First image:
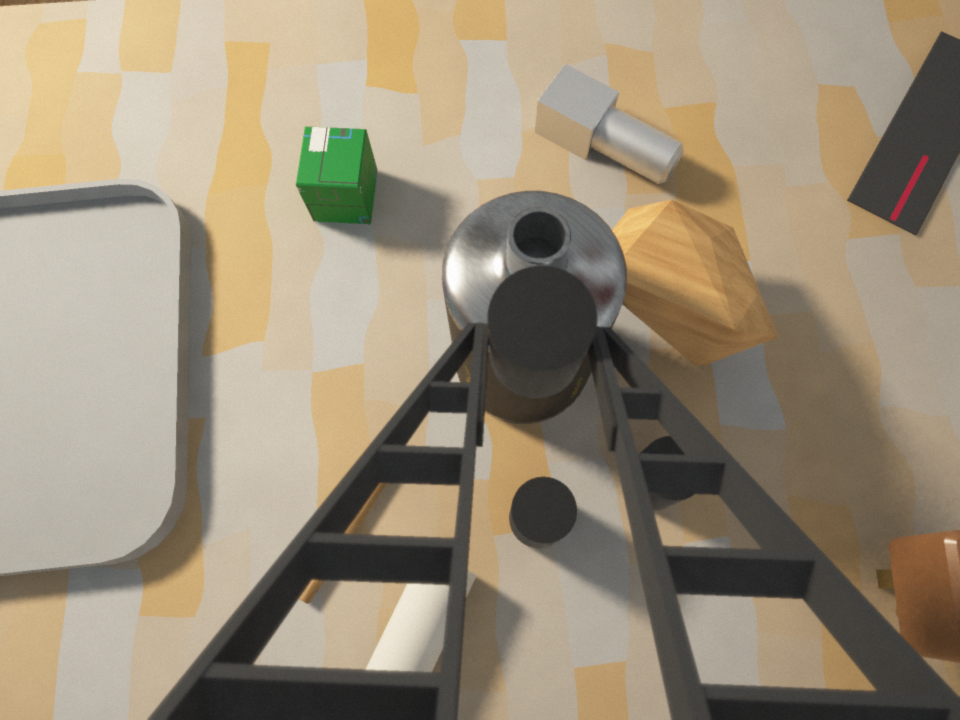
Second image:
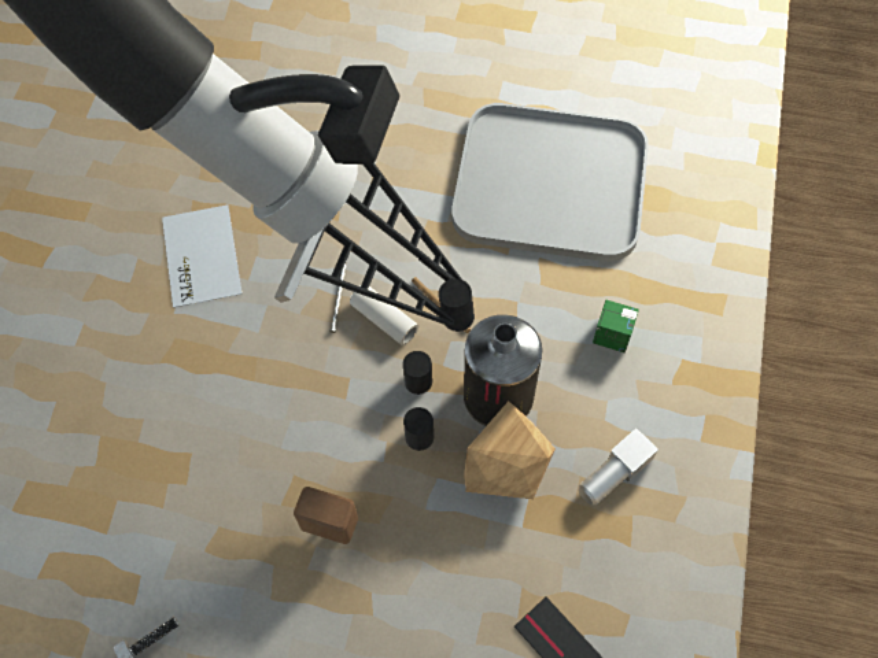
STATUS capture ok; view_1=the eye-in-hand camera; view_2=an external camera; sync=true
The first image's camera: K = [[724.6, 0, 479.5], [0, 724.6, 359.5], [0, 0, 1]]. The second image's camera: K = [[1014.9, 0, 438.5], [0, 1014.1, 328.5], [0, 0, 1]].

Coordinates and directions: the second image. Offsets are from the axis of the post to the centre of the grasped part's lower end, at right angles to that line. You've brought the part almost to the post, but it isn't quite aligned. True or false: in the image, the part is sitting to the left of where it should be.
True
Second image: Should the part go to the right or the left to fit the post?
It should go to the right.
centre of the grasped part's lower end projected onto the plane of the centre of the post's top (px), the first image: (534, 357)
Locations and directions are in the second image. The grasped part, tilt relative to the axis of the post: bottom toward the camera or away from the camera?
toward
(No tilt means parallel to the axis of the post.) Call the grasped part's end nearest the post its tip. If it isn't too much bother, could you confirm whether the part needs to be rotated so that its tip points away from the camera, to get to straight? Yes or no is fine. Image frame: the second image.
Yes
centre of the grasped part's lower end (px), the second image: (458, 317)
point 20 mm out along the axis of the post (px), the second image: (506, 319)
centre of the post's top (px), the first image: (539, 234)
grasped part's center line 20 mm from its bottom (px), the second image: (456, 302)
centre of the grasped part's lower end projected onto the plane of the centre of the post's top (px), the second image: (458, 319)
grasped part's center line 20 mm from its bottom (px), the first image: (539, 332)
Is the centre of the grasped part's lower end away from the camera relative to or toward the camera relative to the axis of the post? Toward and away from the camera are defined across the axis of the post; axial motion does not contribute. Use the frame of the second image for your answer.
away
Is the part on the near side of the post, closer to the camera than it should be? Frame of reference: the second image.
No
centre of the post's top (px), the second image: (505, 333)
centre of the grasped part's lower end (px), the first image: (535, 354)
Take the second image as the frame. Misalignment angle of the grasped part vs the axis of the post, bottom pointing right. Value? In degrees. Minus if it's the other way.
4
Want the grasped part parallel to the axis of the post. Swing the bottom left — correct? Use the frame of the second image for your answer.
yes
